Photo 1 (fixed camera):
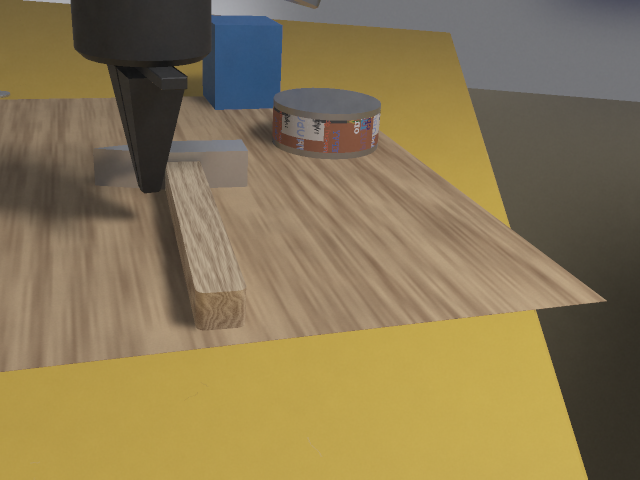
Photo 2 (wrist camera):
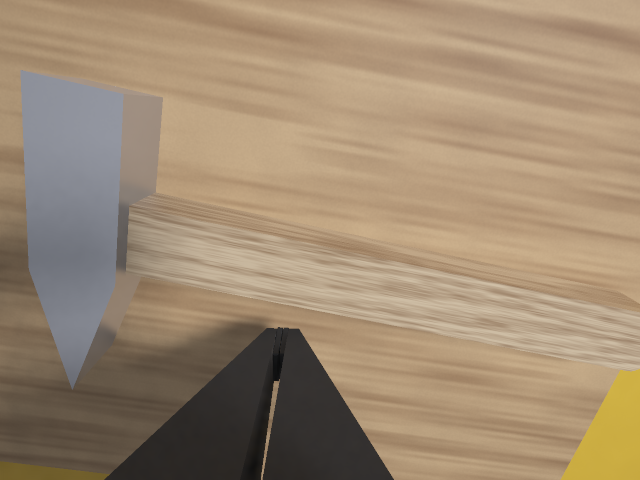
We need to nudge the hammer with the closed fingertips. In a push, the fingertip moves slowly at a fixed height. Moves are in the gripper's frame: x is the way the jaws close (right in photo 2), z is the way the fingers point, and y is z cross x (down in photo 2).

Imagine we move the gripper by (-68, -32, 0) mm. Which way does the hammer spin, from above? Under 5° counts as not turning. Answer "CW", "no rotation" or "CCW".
CW

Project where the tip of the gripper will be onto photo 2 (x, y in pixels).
(58, 247)
